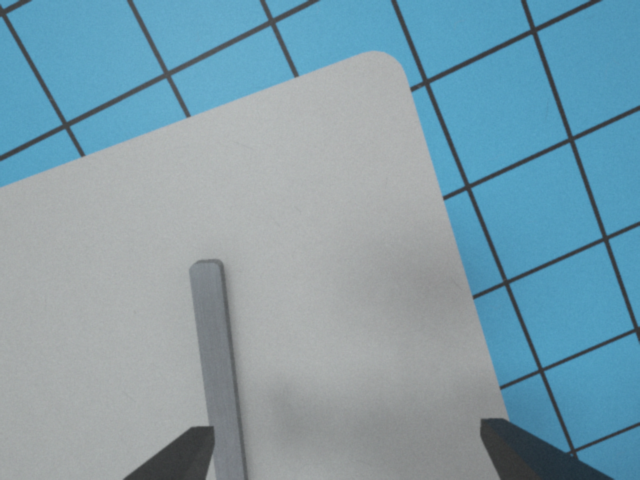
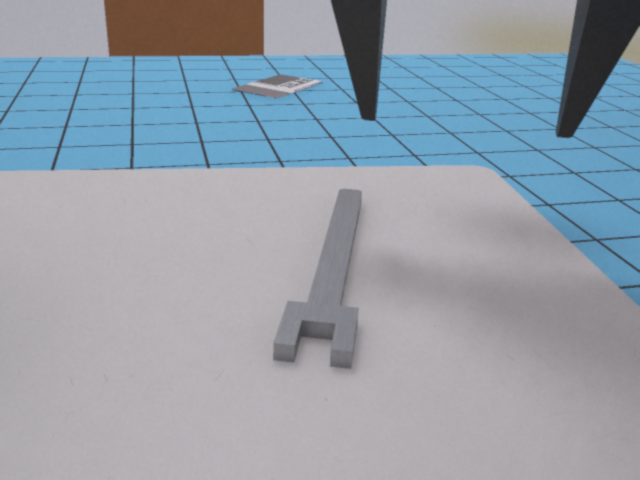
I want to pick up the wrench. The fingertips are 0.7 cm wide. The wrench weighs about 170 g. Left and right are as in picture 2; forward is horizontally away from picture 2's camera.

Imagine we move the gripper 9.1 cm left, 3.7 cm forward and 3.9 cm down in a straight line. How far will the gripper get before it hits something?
All the way
